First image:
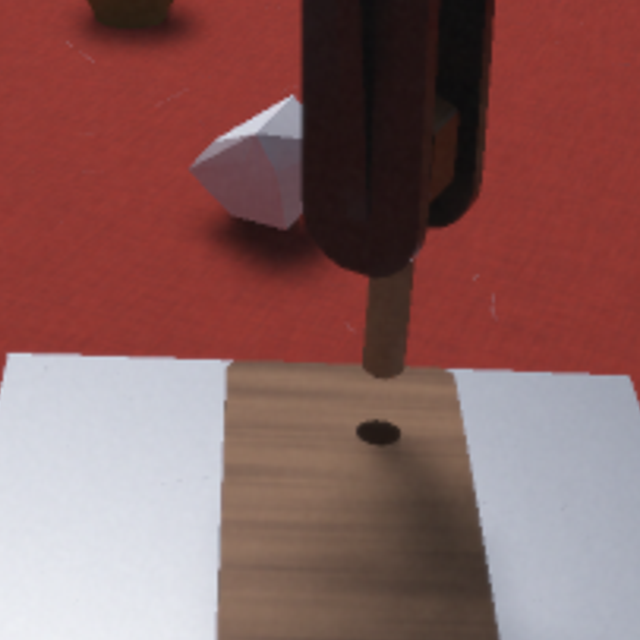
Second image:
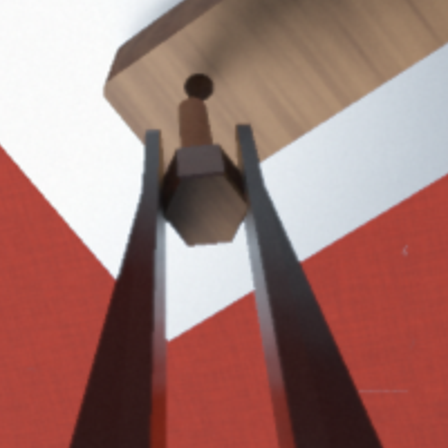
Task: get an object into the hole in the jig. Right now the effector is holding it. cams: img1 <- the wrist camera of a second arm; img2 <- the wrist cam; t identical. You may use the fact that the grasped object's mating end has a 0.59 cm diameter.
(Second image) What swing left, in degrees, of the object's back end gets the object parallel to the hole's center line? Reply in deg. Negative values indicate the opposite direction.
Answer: 5
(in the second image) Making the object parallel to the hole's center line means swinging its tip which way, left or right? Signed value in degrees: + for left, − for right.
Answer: -5
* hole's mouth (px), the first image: (378, 432)
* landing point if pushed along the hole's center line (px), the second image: (193, 91)
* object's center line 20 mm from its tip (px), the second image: (198, 152)
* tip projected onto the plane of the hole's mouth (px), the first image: (377, 427)
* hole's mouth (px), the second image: (199, 87)
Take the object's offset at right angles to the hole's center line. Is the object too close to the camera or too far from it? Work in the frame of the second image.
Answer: Too far
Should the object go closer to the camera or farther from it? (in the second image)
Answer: Closer
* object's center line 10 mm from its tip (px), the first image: (388, 309)
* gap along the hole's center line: 9.5 mm
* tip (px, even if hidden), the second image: (192, 110)
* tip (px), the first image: (383, 369)
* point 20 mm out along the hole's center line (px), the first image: (390, 307)
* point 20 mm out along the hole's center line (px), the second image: (196, 129)
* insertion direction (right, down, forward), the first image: [0.02, 0.83, 0.56]
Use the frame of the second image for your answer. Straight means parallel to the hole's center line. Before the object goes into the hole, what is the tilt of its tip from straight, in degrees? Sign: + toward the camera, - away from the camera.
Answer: -3°
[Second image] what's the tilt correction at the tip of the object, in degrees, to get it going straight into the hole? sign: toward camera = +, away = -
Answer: +3°
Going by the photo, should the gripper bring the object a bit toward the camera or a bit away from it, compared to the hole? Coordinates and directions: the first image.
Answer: A bit toward the camera, 1.4 mm.
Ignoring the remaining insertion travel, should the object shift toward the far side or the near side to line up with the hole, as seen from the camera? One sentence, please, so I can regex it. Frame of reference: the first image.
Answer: It should shift toward the near side.
